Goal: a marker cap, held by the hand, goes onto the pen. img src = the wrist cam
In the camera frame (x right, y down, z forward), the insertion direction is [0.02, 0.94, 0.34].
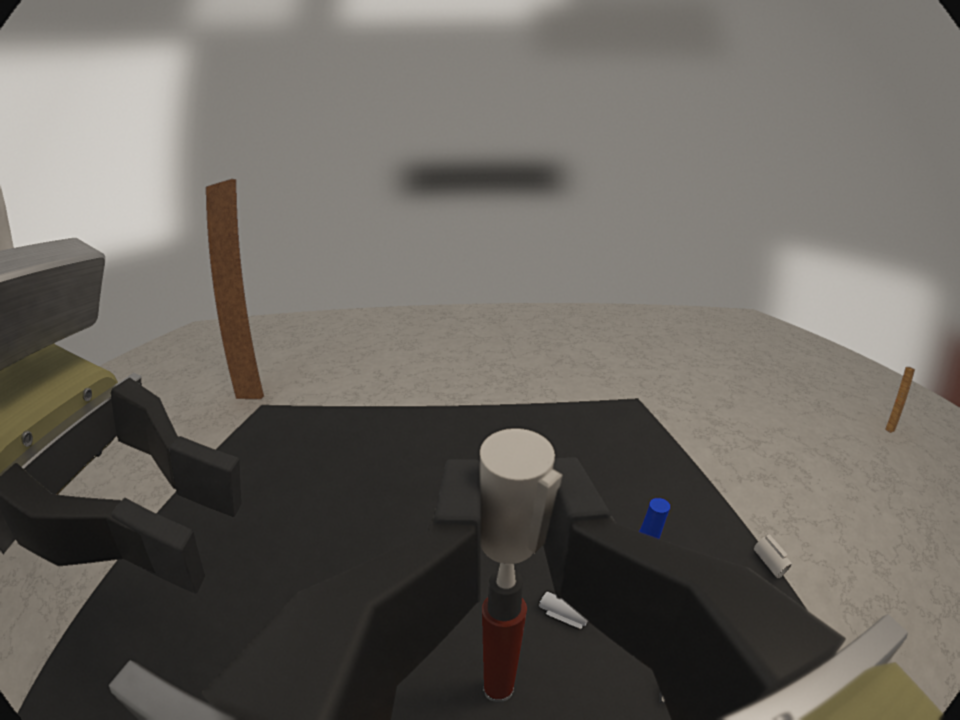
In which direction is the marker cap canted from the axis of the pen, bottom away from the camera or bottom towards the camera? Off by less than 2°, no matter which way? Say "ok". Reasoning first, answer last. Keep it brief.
Bottom at (508, 540)
30 mm back along its center line: (516, 460)
If it were straight, that would be at (512, 447)
The difference has a component of 12.3 px towards the camera
At about 2.69 px/mm, that's 12.3 / 2.69 = 4.6 mm
Its tail end leans asin(4.6 / 30) = 9° that way, so its bottom points away from the camera
So: Away
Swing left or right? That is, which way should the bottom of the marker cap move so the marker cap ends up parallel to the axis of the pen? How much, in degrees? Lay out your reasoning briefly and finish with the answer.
Bottom at (508, 540)
30 mm back along its center line: (516, 460)
If it were straight, that would be at (512, 447)
The difference has a component of 4.6 px right
At about 4.79 px/mm, that's 4.6 / 4.79 = 1.0 mm
Its tail end leans asin(1.0 / 30) = 2° that way, so its bottom points left
So: Right, 2°
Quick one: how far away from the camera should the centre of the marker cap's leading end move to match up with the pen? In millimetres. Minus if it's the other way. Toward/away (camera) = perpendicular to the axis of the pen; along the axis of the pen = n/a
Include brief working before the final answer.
Bottom at (508, 540), pen at (507, 560)
Gap along the axis ≈ 10.3 mm
Pushed straight on, it lands at (507, 564)
Its miss has a component of 4.2 px towards the camera
Scale that way ≈ 2.67 px/mm
Offset = 4.2 / 2.67 = 1.6 mm
So: 1.6
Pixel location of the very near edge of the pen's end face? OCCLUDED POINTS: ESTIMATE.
(506, 564)
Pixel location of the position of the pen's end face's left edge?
(501, 559)
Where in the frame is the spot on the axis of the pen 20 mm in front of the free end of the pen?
(509, 510)
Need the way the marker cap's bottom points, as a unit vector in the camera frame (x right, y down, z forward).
[0.00, 0.88, 0.48]
